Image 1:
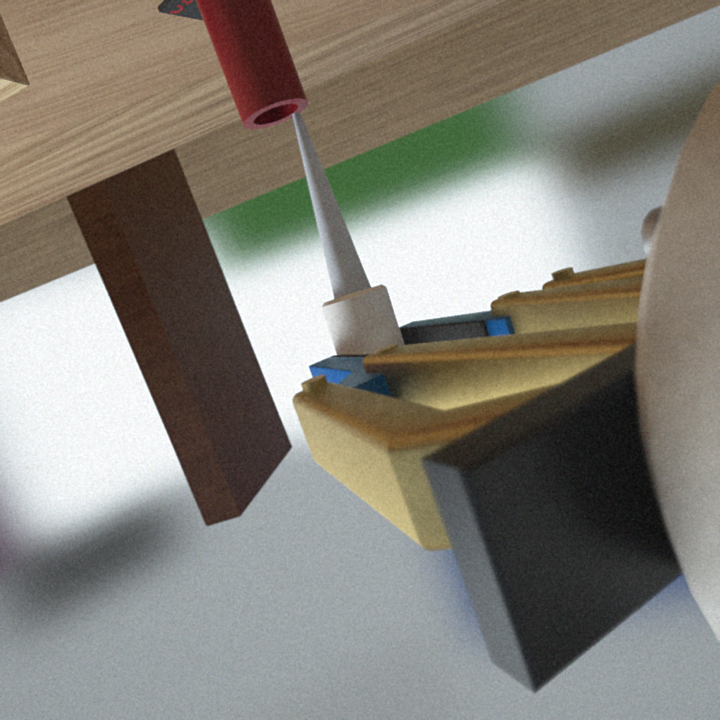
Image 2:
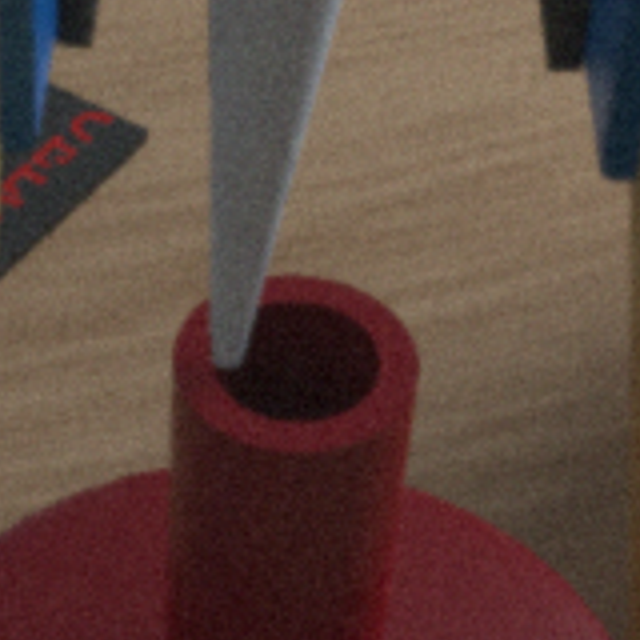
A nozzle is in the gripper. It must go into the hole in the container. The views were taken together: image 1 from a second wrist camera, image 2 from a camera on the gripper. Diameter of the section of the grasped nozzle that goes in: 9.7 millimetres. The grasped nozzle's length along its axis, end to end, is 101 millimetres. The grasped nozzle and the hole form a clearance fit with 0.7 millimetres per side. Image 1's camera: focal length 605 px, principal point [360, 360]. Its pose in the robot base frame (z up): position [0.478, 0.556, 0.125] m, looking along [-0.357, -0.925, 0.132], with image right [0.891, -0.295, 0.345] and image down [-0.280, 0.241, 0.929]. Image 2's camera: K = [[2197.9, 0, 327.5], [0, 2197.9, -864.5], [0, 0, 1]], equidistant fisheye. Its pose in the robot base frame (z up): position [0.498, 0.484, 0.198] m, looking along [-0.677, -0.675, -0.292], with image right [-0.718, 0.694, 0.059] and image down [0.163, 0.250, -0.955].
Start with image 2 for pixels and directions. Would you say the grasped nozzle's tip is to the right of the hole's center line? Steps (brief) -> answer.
Leading end at [226, 357], hole at [296, 360]
Gap along the axis ≈ 1.2 mm
Pushed straight in, it lands at [225, 368]
Its miss has a component of 69.8 px to the left
Scale that way ≈ 15.26 px/mm
Offset = 69.8 / 15.26 = 4.6 mm
Answer: no

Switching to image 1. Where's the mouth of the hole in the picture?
[275, 114]

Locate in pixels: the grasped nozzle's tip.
[296, 113]

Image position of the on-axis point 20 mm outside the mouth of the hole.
[306, 196]

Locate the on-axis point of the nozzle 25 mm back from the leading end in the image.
[328, 215]

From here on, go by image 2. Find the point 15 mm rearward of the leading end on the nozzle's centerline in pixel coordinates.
[246, 203]

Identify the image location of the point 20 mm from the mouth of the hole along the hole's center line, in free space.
[312, 150]

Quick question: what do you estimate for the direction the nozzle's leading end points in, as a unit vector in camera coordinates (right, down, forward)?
[-0.11, 0.95, 0.29]

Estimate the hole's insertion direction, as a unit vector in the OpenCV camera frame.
[-0.06, 0.95, 0.29]

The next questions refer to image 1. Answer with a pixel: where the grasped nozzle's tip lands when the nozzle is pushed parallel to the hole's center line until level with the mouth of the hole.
[294, 108]
